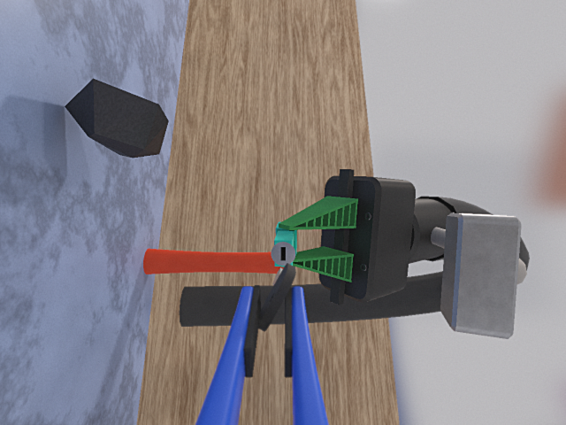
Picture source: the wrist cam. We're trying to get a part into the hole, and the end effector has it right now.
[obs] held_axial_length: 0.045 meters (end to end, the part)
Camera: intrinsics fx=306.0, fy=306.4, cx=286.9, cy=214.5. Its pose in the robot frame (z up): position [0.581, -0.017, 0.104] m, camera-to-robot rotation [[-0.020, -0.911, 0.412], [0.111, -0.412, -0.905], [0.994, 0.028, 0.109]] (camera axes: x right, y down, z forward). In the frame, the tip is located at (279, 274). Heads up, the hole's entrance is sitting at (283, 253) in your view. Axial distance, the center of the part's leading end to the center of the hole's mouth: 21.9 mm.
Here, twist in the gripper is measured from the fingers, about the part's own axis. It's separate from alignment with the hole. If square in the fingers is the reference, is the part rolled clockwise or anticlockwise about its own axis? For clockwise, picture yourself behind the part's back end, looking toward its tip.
Clockwise

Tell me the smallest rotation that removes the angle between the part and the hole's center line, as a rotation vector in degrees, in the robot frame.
[-3, 0, 8]

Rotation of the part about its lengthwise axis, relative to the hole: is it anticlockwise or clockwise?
Clockwise

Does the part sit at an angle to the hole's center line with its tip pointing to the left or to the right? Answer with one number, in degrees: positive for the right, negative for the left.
-1

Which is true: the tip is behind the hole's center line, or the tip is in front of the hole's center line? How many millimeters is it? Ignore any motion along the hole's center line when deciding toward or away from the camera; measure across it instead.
Behind, 3.4 mm

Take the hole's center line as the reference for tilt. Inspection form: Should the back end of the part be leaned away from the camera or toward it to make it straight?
The back end should be leaned 9° away from the camera.

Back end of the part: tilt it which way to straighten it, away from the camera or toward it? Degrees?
Away from the camera, 9°
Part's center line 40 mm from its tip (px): (275, 299)
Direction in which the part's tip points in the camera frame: [0.00, -0.01, 1.00]
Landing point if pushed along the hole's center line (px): (282, 260)
